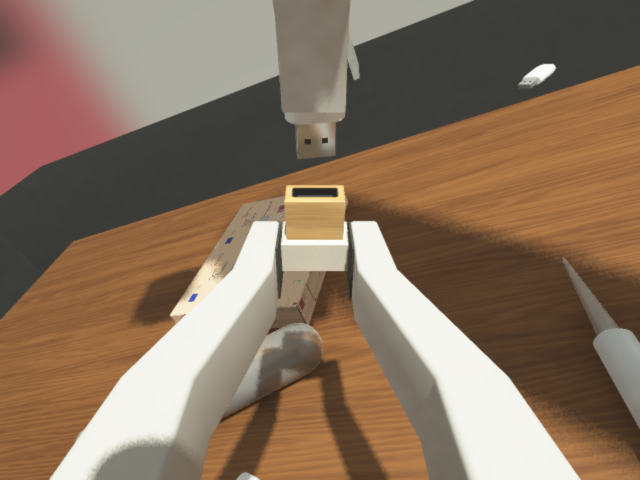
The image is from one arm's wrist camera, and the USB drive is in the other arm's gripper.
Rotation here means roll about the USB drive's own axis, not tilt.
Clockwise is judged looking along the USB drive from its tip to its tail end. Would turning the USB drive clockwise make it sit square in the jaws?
no
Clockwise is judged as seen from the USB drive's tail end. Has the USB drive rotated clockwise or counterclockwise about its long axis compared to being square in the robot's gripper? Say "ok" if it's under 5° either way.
counterclockwise
